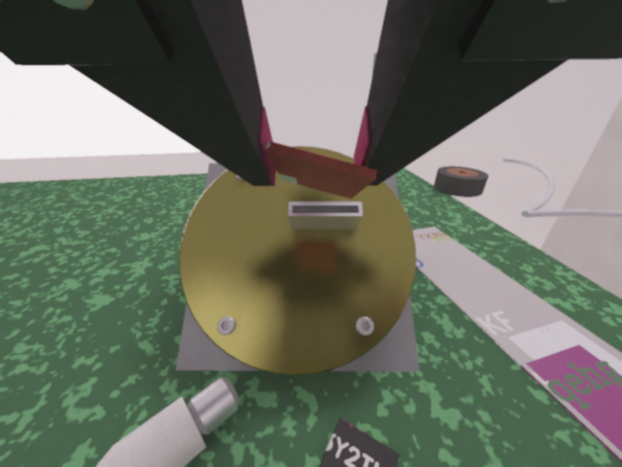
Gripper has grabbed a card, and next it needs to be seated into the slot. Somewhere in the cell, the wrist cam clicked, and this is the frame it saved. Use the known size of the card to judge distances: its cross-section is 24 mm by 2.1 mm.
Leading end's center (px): (317, 186)
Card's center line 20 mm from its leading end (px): (319, 172)
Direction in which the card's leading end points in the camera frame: [0.00, -0.01, 1.00]
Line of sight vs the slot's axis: 25°
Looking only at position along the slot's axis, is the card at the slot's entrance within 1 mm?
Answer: No
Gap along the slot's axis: 12.5 mm
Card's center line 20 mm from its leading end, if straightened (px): (318, 148)
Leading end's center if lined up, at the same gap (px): (327, 193)
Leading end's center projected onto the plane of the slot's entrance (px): (316, 203)
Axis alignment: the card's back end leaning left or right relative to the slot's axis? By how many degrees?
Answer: 2° right
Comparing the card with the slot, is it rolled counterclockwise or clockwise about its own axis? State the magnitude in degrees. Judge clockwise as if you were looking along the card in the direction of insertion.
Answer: 15° clockwise
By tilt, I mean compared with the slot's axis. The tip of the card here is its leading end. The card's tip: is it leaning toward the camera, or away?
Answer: away
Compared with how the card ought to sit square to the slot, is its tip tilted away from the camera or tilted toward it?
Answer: Away from the camera
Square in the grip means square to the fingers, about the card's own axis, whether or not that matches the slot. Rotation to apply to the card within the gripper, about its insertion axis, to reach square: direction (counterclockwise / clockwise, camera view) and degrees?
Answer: counterclockwise, 15°
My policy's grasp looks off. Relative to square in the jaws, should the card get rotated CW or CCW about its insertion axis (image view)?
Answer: CCW
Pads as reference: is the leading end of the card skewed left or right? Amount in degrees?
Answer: 1° left
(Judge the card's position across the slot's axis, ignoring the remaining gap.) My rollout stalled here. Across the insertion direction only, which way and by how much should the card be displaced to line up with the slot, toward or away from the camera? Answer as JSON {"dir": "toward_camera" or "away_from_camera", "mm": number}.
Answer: {"dir": "toward_camera", "mm": 2.2}
